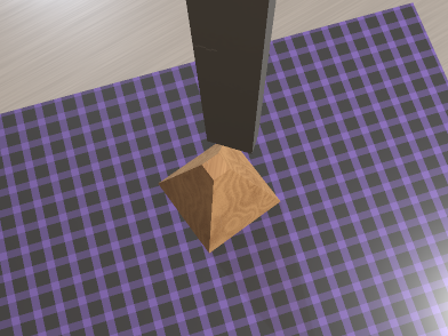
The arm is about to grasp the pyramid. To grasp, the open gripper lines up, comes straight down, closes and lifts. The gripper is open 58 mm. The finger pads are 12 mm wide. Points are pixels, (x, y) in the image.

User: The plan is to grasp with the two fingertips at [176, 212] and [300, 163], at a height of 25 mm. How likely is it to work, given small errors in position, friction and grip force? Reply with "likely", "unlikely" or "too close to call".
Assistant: too close to call
